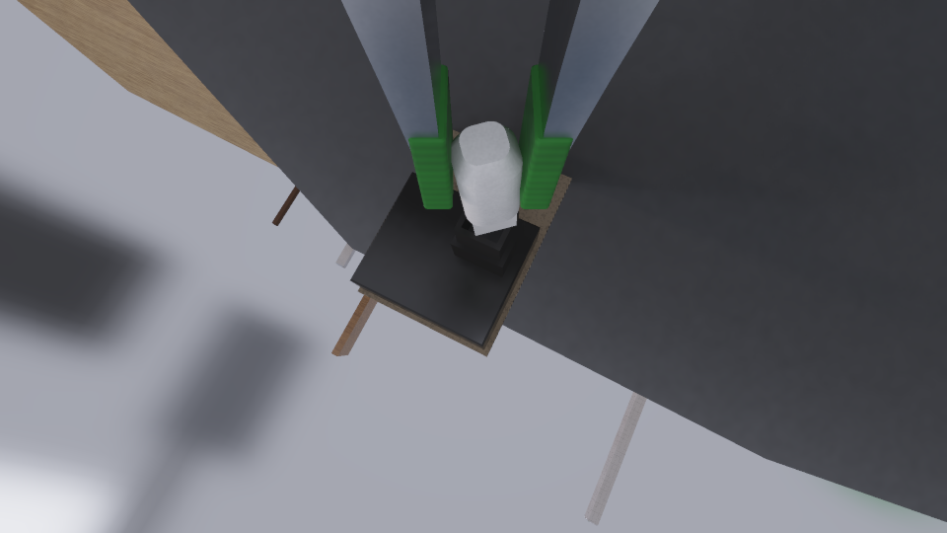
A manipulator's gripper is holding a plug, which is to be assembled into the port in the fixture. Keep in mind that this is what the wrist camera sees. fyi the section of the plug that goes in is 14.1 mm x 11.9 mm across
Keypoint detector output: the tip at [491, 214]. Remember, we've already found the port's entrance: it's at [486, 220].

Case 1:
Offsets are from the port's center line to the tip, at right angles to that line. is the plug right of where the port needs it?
yes
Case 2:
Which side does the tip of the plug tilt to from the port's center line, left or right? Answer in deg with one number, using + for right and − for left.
+1
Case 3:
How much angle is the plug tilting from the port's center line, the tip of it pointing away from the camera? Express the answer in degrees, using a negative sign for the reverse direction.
+1
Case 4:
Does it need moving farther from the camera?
Yes.
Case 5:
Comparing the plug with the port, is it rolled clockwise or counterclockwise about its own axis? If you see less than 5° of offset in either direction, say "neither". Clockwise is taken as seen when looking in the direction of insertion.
Counterclockwise
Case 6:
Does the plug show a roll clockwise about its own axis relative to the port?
No
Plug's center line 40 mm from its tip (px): [485, 155]
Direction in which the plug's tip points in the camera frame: [0.08, 0.24, 0.97]
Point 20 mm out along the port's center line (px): [484, 197]
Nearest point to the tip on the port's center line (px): [485, 211]
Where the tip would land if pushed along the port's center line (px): [492, 224]
